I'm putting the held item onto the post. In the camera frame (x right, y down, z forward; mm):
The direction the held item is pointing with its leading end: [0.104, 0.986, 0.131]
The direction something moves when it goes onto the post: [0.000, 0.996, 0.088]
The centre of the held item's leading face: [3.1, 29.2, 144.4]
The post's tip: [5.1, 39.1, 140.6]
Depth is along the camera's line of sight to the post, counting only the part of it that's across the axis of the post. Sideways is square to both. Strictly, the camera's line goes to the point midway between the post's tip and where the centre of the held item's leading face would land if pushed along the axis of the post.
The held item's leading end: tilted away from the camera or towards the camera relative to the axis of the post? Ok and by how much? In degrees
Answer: Away, 3 degrees
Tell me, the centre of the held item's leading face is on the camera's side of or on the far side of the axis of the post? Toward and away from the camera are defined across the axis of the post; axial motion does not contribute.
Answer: Far side
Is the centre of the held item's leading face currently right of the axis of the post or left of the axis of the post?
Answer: Left
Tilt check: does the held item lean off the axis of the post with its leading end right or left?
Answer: Right
